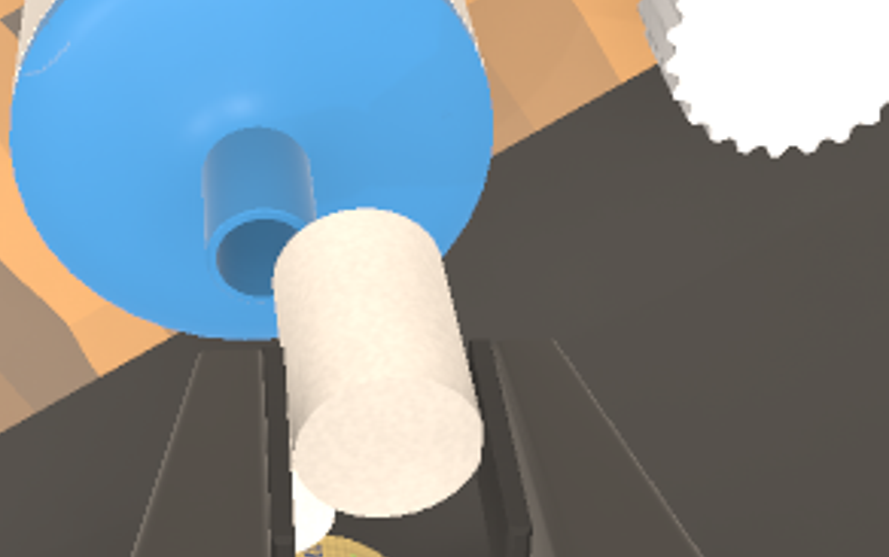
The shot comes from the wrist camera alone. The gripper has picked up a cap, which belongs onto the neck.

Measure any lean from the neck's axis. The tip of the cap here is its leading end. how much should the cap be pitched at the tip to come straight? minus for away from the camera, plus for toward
-3°

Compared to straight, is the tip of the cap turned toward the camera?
Yes

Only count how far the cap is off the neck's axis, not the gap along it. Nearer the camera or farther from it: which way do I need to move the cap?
Farther from it.

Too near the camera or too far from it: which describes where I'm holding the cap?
Too near the camera.

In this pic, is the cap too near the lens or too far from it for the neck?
Too near

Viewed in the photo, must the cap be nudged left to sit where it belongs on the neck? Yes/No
Yes

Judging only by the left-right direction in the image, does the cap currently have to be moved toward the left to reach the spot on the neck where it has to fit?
Yes
